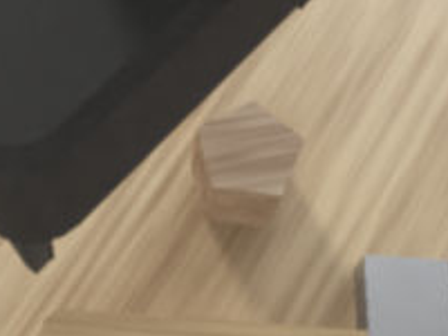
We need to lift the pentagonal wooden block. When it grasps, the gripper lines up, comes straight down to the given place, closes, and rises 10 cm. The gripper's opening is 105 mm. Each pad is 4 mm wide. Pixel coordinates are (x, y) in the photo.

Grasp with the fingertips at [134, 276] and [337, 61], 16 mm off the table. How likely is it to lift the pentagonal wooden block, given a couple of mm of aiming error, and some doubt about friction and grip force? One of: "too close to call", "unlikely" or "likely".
likely
